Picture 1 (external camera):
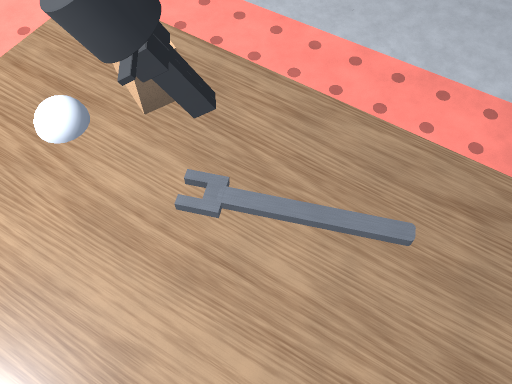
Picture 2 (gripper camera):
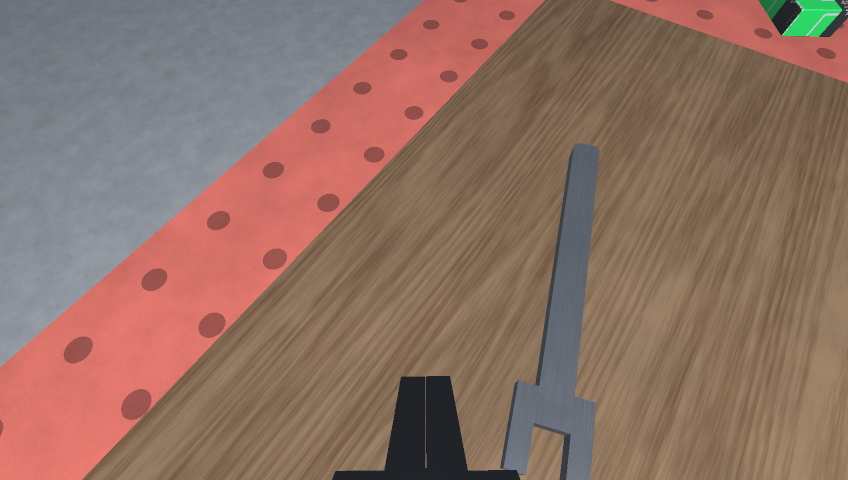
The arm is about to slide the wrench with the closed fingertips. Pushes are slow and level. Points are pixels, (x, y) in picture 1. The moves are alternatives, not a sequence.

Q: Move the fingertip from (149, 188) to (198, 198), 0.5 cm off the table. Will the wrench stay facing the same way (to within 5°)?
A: Yes

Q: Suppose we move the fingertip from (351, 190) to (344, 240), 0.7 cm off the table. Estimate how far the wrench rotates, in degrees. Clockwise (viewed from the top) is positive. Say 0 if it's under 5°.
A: 21
